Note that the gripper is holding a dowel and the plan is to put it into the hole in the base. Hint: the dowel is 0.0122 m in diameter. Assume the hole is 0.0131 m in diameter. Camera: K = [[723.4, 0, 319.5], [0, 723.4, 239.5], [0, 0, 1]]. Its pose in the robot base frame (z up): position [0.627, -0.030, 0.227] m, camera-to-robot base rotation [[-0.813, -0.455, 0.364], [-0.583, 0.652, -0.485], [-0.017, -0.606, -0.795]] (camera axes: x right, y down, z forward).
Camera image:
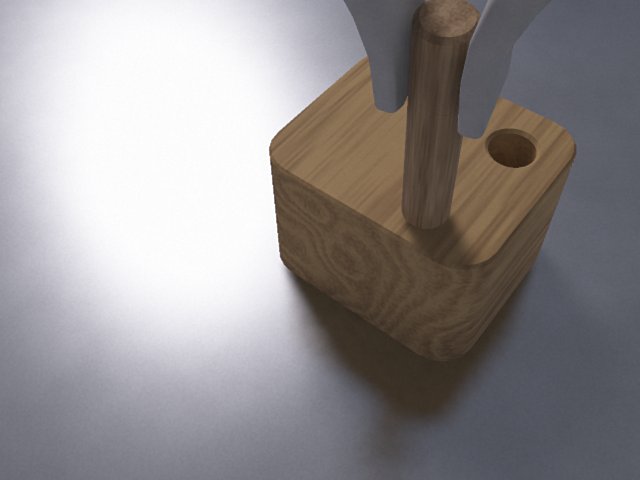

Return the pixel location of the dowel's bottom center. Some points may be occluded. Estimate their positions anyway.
(425,210)
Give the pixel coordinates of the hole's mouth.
(512,147)
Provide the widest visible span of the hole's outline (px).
49
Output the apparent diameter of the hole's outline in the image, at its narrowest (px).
34
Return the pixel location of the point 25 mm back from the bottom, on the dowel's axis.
(432,150)
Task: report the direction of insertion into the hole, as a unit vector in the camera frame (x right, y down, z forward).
[0.02, 0.61, 0.80]
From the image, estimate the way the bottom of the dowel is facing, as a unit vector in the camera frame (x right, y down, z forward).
[0.07, 0.50, 0.86]
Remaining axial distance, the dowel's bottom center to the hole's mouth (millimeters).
1.1 mm
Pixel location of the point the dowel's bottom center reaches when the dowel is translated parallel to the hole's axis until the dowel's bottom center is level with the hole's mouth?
(425,213)
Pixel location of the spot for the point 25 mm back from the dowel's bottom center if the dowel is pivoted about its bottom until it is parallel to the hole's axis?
(436,139)
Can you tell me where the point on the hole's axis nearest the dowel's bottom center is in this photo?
(513,144)
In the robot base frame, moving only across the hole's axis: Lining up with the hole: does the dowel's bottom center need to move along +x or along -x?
-x
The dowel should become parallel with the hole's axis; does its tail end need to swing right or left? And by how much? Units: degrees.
1 degree right
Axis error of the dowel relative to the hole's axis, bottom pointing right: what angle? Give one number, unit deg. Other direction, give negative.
1
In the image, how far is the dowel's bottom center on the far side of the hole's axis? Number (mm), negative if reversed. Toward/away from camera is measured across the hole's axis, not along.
-28.9
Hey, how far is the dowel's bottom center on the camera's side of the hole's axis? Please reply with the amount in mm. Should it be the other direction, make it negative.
28.9
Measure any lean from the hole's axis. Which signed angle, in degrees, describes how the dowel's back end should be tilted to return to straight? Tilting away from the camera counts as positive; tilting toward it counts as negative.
+8°
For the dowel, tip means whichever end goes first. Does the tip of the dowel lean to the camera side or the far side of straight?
It leans to the far side, by 8°.
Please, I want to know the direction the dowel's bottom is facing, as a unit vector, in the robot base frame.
[0.03, -0.13, -0.99]
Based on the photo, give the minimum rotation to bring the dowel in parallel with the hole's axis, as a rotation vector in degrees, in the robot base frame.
[8, 2, 0]
